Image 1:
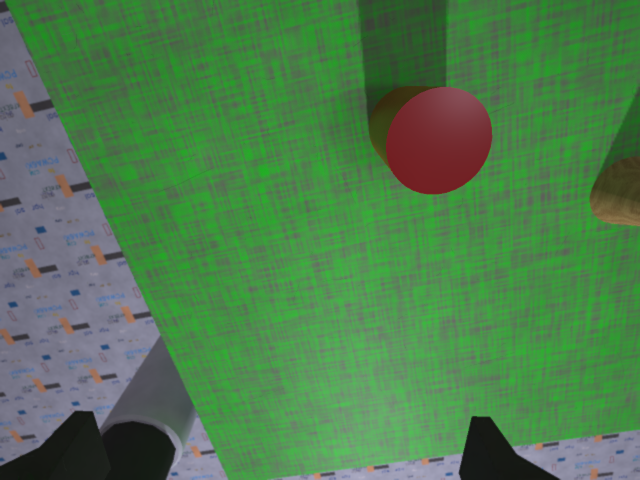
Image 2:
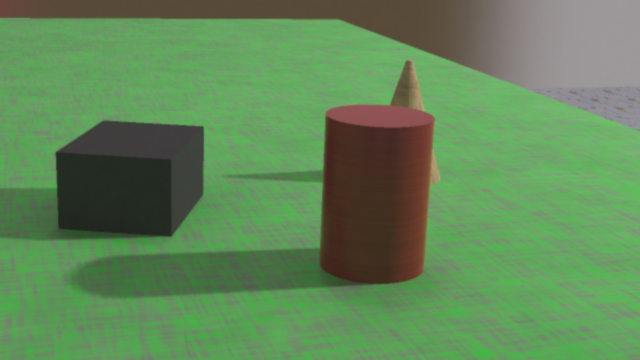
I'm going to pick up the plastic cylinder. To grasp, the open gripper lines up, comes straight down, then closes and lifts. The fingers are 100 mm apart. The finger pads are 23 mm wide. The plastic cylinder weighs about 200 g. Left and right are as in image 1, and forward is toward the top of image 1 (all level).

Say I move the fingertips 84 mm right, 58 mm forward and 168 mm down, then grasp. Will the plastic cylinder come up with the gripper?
Yes
